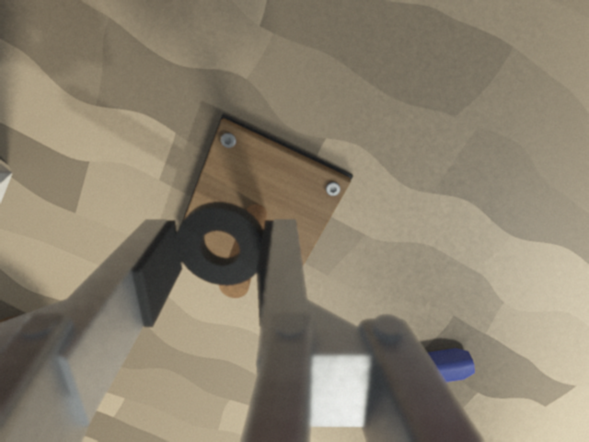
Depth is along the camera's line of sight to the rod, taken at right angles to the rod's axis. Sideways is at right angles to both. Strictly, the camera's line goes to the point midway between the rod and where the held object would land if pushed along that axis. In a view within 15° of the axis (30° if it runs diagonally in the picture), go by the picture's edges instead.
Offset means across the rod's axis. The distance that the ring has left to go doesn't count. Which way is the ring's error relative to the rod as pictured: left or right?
Left
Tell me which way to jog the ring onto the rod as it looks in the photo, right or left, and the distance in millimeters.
Right, 7.1 millimeters
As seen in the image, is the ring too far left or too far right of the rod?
Too far left
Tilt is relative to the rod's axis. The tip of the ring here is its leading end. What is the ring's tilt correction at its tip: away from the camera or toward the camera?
The tip needs 2° away from the camera.
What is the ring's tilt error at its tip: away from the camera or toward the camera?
The tip is off by 2° toward the camera.
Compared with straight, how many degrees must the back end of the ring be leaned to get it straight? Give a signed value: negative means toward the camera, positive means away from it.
-2°
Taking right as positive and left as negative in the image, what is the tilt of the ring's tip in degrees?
2°
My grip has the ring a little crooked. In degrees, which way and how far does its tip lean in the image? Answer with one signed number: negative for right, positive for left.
-2°
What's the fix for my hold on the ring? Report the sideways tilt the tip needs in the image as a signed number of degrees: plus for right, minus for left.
-2°
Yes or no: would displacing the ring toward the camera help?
No
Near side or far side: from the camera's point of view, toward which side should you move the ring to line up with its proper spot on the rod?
Far side
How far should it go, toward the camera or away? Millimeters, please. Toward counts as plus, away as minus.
-15.2 mm
